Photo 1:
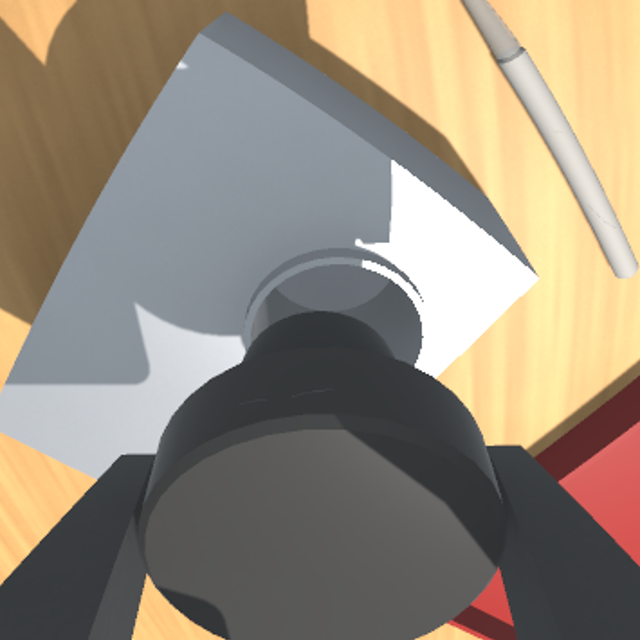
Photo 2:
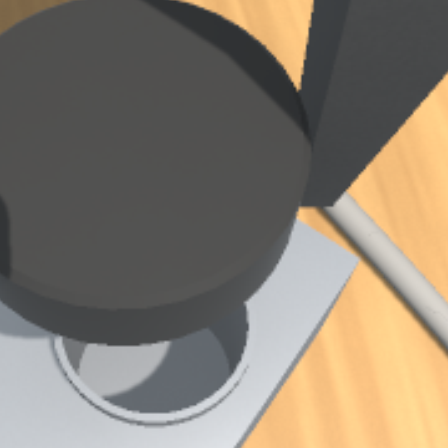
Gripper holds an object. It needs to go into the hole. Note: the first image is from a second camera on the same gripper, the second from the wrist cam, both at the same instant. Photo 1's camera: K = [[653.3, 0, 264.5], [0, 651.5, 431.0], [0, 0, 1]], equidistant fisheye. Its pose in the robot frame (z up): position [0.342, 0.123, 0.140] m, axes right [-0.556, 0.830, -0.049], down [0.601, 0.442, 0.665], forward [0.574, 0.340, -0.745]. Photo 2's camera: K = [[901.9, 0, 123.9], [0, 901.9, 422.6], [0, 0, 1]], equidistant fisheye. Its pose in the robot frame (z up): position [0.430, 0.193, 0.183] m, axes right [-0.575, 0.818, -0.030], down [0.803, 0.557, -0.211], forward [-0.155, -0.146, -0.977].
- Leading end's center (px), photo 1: (319,379)
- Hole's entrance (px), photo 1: (337,341)
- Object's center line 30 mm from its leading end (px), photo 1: (322,522)
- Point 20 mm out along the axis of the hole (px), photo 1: (342,412)
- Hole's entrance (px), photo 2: (154,322)
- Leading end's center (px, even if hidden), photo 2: (129,264)
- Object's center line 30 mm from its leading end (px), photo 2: (123,161)
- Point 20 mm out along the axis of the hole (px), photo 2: (154,277)
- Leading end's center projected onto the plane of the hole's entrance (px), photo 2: (132,301)
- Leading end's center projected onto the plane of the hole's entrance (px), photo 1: (317,323)

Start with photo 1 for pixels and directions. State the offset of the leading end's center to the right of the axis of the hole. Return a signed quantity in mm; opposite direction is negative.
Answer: -3.4

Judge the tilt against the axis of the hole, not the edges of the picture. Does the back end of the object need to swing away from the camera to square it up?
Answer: Yes

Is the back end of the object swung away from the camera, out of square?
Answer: No

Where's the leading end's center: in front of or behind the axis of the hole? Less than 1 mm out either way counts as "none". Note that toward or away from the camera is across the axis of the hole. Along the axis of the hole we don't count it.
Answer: In front

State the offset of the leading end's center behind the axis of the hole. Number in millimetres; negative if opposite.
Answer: -3.9

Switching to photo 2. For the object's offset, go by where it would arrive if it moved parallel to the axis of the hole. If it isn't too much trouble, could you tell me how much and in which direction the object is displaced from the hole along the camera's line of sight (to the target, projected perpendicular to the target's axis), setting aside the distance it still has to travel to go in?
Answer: 3.7 mm away from the camera

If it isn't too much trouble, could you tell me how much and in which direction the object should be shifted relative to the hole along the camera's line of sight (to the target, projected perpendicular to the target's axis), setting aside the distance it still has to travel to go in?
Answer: 3.7 mm toward the camera
